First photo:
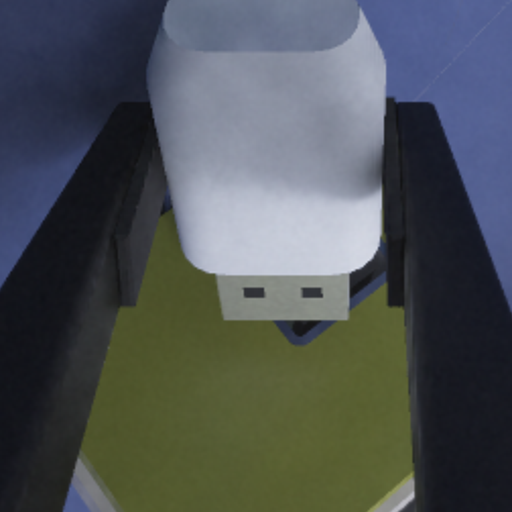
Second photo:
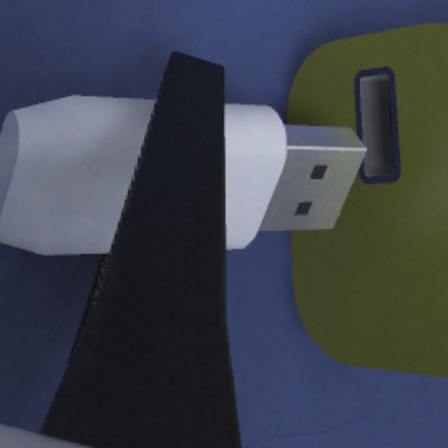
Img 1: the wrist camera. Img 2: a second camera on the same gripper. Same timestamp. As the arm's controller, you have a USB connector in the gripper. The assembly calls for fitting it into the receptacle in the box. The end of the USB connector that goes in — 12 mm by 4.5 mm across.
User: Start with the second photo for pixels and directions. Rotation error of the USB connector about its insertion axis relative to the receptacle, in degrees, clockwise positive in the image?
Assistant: +40
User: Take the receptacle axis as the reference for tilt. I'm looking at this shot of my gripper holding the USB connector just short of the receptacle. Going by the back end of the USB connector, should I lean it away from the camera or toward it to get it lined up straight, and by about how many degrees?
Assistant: Toward the camera, 12°
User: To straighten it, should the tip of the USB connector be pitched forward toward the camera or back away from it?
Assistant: The tip should be pitched back away from the camera.
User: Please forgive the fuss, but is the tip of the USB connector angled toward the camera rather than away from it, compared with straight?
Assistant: Yes
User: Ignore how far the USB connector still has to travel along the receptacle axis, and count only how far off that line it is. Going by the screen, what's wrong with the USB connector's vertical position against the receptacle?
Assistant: It's low
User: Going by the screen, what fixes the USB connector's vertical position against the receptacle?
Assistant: Bring it higher
